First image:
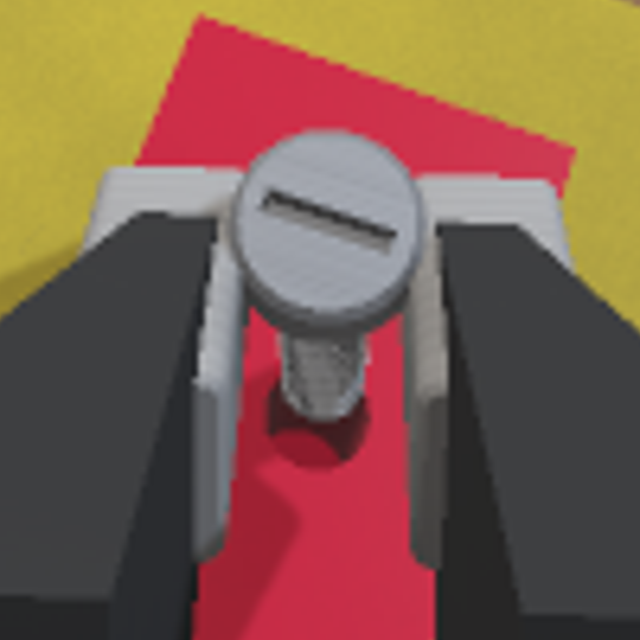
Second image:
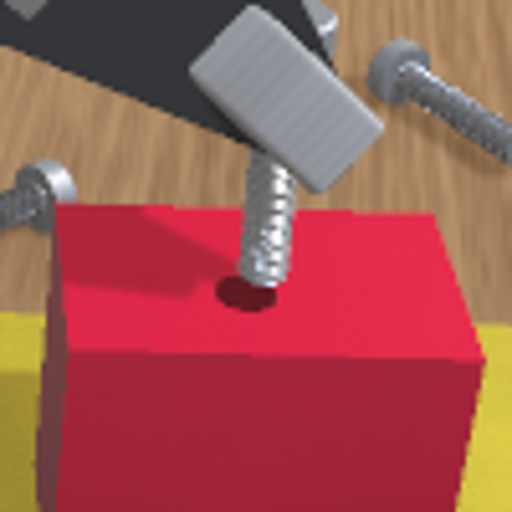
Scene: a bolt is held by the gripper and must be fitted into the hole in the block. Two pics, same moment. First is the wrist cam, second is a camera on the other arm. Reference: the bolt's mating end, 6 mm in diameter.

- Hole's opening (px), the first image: [317, 415]
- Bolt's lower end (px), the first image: [322, 379]
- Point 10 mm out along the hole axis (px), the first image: [329, 378]
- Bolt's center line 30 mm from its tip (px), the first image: [327, 240]
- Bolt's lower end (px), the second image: [262, 274]
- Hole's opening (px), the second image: [245, 293]
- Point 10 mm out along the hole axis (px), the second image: [255, 222]
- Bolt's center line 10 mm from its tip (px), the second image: [269, 199]
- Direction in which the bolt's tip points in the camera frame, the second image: [-0.02, 0.89, 0.46]
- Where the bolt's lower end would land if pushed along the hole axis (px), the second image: [260, 291]
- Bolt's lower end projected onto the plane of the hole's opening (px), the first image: [319, 389]

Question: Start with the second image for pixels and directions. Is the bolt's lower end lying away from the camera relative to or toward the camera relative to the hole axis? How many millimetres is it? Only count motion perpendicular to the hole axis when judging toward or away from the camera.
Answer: Away, 1 mm

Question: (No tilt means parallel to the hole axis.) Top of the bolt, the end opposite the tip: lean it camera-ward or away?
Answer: Camera-ward

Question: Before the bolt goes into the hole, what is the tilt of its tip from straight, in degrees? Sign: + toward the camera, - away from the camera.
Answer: +4°
